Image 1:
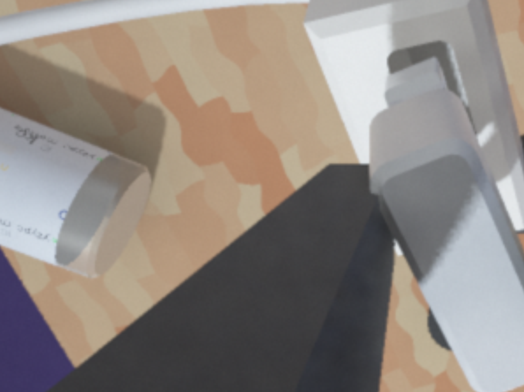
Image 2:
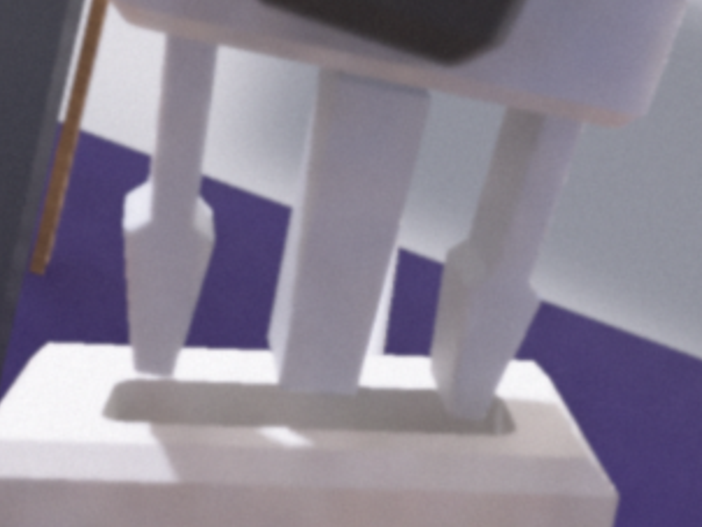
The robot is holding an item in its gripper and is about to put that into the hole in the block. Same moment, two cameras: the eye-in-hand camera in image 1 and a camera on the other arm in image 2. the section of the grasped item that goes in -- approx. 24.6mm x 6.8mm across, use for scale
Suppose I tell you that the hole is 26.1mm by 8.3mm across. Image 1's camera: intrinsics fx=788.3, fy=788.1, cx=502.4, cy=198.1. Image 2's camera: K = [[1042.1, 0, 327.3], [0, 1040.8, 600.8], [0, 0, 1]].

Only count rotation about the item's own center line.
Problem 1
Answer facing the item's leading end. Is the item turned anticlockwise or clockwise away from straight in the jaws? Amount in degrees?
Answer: 22.1° clockwise
